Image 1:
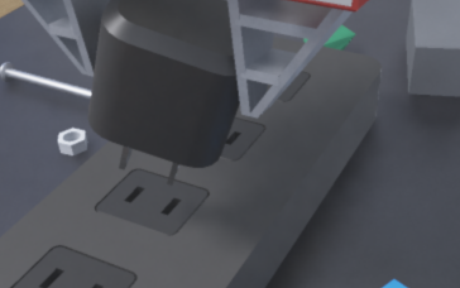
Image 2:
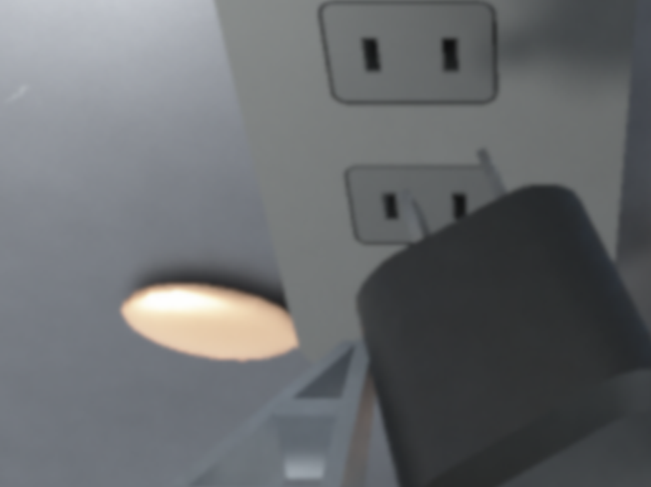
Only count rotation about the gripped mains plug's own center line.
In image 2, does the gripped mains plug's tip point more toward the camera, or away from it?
Away
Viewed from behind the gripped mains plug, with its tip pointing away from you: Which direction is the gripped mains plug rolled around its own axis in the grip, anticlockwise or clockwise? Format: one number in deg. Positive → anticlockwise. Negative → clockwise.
+19
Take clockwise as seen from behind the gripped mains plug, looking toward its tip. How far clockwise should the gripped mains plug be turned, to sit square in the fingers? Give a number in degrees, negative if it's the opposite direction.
+19
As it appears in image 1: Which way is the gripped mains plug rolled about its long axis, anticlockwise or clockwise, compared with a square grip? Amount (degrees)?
19° anticlockwise
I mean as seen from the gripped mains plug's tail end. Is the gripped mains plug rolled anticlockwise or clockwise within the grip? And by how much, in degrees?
19° anticlockwise
